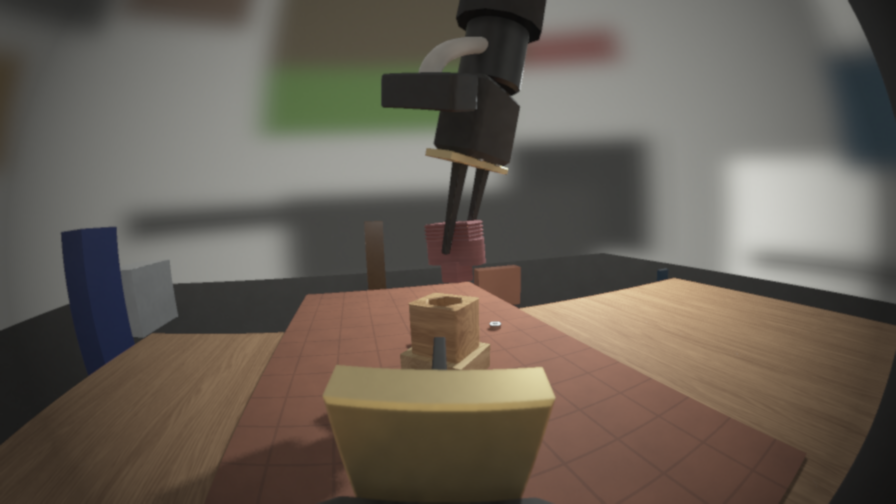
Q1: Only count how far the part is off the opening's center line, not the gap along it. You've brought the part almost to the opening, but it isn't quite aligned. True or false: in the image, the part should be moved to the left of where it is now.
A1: True
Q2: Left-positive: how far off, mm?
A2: -12.7 mm
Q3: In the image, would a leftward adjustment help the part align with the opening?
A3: Yes
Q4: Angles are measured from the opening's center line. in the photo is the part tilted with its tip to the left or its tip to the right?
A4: right
